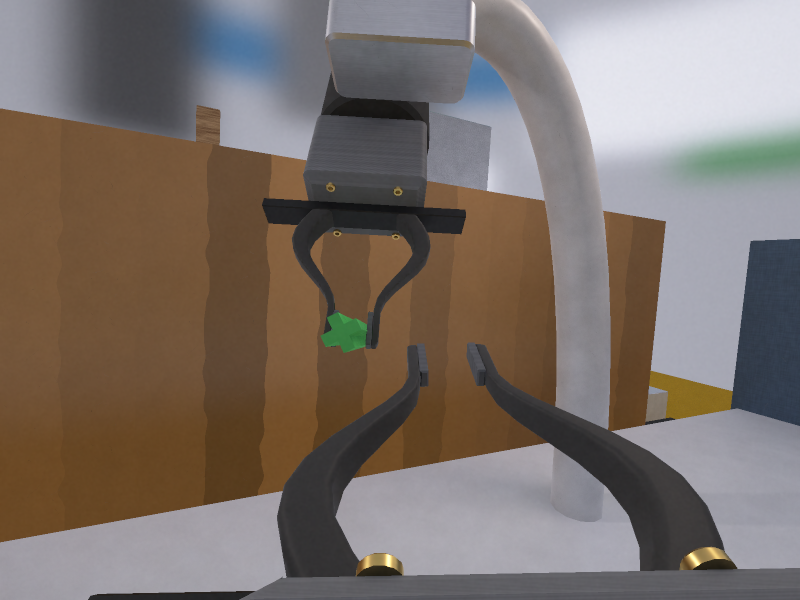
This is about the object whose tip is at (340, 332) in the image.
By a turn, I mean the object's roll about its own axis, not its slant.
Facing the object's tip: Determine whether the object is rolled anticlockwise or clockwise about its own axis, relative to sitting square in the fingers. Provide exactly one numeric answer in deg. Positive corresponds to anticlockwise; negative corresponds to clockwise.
29
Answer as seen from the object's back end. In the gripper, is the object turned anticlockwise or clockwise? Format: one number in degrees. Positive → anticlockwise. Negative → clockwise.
-29
